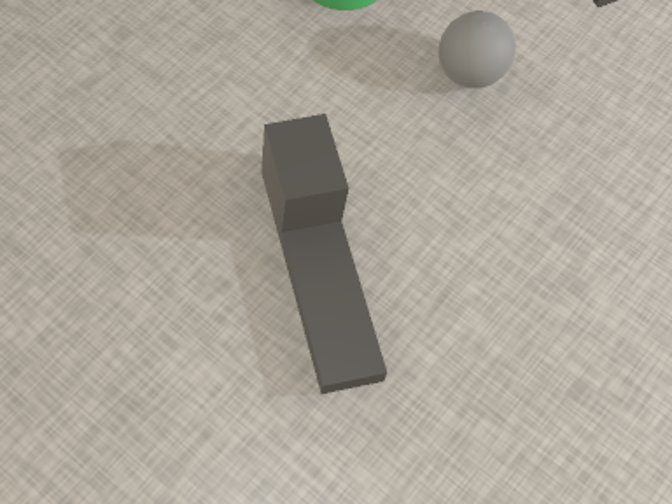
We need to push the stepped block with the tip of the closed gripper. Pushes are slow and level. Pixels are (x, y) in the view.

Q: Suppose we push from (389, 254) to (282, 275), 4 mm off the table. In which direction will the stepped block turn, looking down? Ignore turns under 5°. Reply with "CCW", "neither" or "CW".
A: CW
